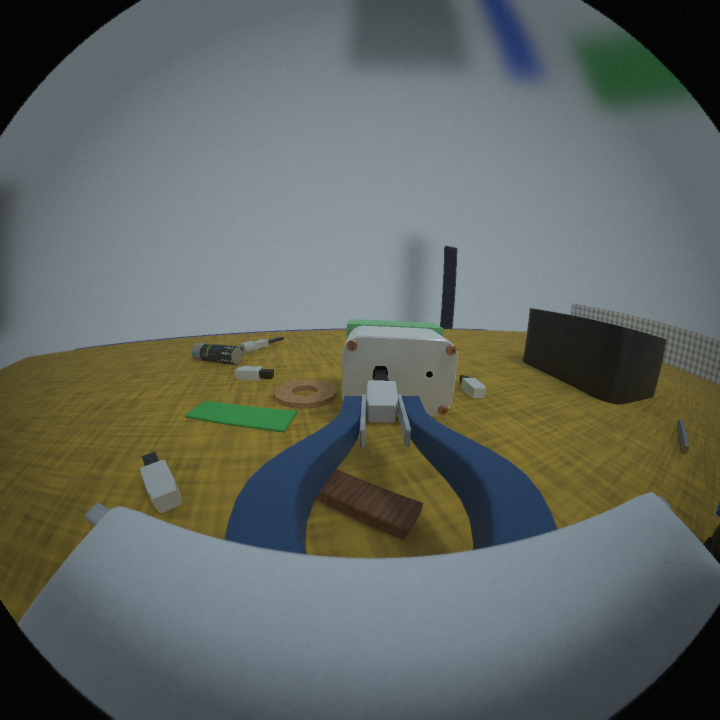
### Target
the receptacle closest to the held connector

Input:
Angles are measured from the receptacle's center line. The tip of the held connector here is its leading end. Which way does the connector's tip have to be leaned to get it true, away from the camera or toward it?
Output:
Away

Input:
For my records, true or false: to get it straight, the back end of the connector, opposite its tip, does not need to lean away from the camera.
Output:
True

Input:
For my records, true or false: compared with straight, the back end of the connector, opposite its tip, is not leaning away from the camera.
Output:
False

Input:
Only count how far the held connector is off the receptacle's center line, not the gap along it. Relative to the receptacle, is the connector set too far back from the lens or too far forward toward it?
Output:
Too far back from the lens, 1.5 mm.

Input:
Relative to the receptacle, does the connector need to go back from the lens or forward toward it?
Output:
Forward toward the lens, 1.5 mm.

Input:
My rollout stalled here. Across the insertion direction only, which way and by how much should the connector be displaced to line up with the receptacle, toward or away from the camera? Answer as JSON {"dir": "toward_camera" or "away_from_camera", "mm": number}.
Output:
{"dir": "toward_camera", "mm": 1.5}

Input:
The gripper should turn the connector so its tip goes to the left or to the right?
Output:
So the tip goes to the left.

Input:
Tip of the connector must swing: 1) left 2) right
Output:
1

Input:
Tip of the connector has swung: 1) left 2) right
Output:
2
